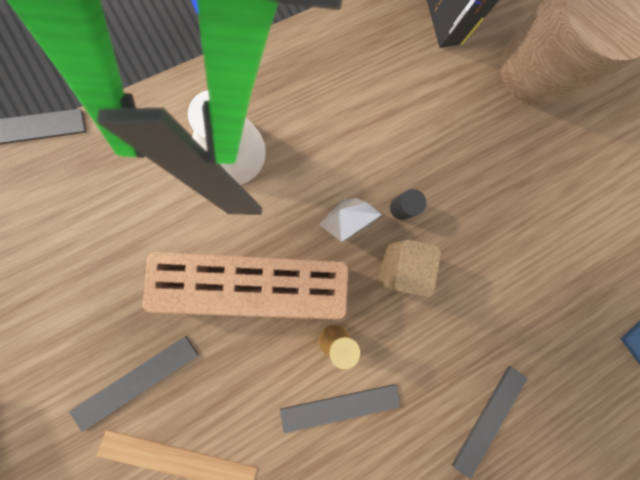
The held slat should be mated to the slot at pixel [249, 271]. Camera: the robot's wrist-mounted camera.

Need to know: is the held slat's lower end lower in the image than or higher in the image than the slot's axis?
higher
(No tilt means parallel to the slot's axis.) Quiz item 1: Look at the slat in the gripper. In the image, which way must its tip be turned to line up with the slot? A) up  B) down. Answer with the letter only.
A
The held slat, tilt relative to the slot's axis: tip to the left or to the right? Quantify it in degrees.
13° right
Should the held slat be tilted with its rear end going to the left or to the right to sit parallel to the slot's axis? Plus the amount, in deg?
13° right
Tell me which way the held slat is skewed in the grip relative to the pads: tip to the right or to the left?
right
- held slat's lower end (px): (245, 211)
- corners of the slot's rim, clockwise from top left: (235, 267), (263, 268), (262, 275), (235, 274)
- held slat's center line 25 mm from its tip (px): (227, 196)
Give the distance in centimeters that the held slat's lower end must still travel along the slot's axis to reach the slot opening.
Unclear from nearly end-on: about 6.1 to 8.6 cm. A look from the side would settle it.
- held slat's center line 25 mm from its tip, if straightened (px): (240, 201)
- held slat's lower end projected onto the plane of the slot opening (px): (253, 226)
